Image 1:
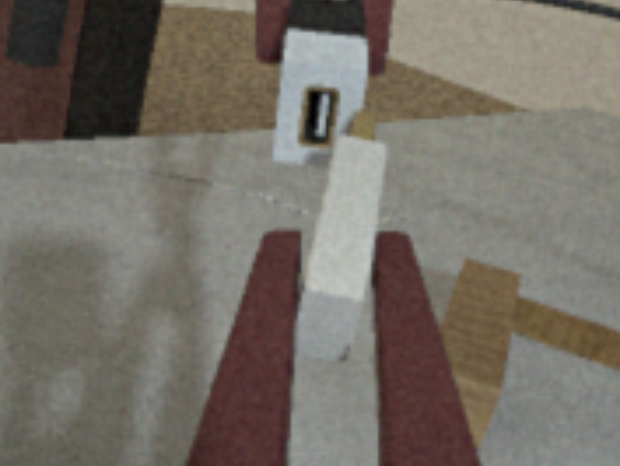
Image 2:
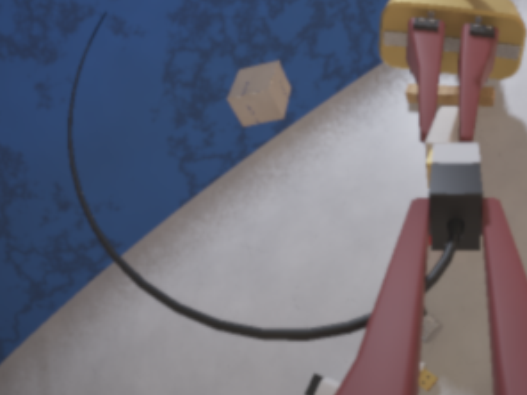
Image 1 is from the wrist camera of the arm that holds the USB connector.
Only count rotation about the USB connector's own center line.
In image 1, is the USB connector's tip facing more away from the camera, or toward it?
away
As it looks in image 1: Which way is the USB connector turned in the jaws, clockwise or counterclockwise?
clockwise
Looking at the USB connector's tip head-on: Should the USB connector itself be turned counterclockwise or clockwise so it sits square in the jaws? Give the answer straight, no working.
clockwise
